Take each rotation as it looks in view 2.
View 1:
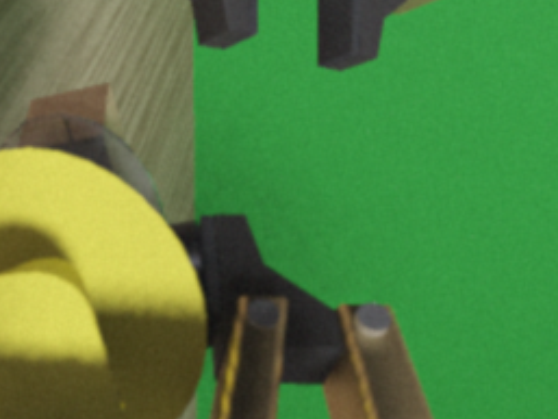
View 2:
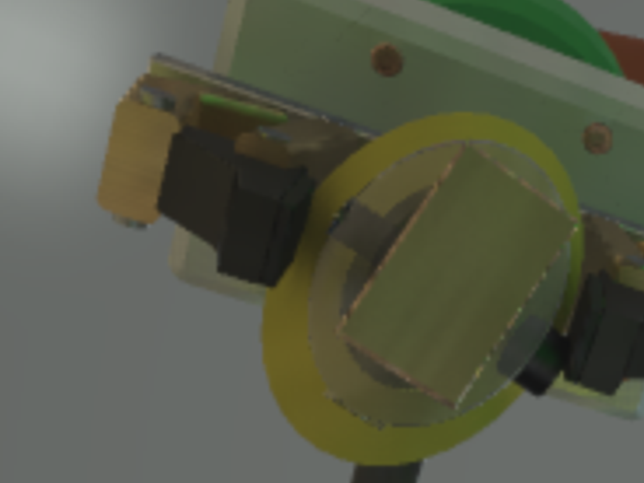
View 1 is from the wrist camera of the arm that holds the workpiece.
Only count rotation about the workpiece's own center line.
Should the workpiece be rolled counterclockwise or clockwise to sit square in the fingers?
Counterclockwise
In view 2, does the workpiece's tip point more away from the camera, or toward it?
Toward
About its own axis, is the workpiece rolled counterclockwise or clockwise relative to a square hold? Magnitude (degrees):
16° clockwise
